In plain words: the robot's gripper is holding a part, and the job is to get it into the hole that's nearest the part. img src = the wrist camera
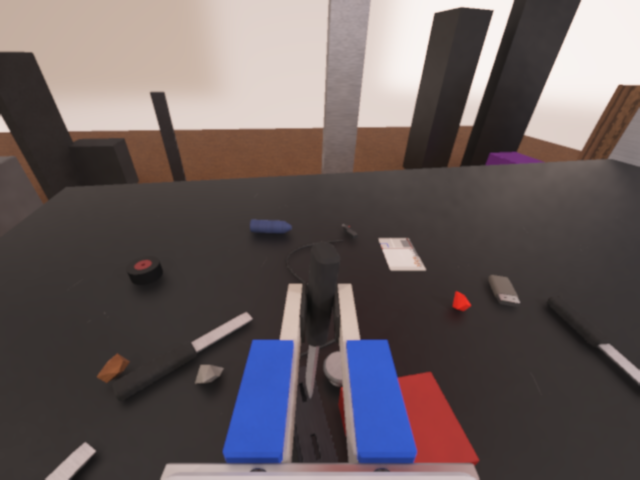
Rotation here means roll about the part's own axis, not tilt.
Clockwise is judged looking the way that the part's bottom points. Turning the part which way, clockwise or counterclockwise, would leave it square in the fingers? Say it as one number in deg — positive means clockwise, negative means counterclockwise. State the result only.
16
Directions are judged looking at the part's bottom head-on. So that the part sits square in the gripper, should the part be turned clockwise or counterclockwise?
Counterclockwise
